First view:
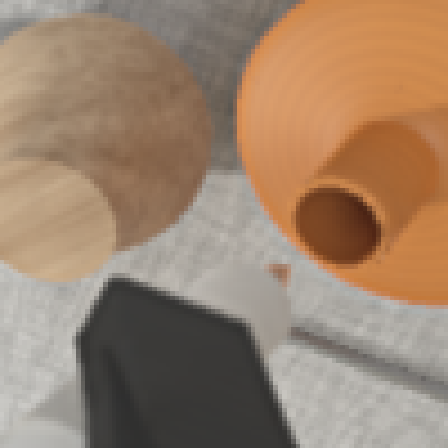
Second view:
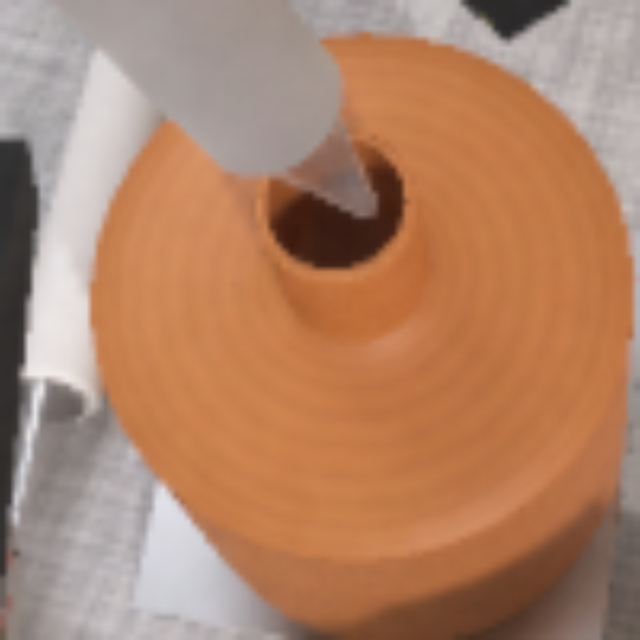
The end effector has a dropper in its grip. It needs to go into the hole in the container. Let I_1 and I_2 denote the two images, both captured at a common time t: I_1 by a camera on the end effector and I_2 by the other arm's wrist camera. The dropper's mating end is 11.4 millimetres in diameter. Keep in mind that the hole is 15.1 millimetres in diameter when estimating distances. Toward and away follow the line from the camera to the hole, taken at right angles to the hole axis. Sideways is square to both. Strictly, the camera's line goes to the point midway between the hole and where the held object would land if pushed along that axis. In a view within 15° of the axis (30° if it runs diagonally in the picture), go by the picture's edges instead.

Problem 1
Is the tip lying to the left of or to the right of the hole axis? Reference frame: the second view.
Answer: right
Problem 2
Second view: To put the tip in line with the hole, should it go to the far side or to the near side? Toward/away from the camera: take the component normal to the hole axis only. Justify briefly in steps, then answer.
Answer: The second view: tip at [367, 208], hole at [334, 202]
The first view: tip at [284, 269], hole at [336, 226]
Let g be the gap along the axis, d the offset away from the second view's camera, and s the offset to the right in the second view
s ≈ 3.1 mm
In the second view it looks -1.5 mm out along the axis: 0.34 g + 0.94 d - 0.02 s = -1.5
In the first view it looks 10.8 mm out along the axis: 0.59 g - 0.53 d + 0.61 s = 10.8
Solving: g = 10.4 mm, d = -5.3 mm
Answer: far side
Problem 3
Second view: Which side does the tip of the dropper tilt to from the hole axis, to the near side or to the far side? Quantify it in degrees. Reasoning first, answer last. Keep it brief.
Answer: Tip at [367, 208]
30 mm back along its center line: [243, 76]
If it were straight, that would be at [339, 101]
The difference has a component of 56.8 px to the far side
At about 10.1 px/mm, that's 56.8 / 10.1 = 5.6 mm
Its tail end leans asin(5.6 / 30) = 11° that way, so its tip points to the near side
Answer: near side, 11°
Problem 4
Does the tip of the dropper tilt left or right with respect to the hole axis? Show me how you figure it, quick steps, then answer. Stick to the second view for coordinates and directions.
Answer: Tip at [367, 208]
30 mm back along its center line: [243, 76]
If it were straight, that would be at [339, 101]
The difference has a component of 85.7 px left
At about 10.96 px/mm, that's 85.7 / 10.96 = 7.8 mm
Its tail end leans asin(7.8 / 30) = 15° that way, so its tip points right
Answer: right
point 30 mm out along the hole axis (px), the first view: [258, 318]
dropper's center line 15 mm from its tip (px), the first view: [258, 293]
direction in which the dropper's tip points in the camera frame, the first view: [0.48, -0.19, 0.86]
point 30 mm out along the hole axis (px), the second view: [303, 100]
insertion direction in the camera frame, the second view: [0.08, 0.38, 0.92]
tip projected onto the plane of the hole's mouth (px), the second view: [375, 239]
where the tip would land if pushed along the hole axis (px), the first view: [309, 240]
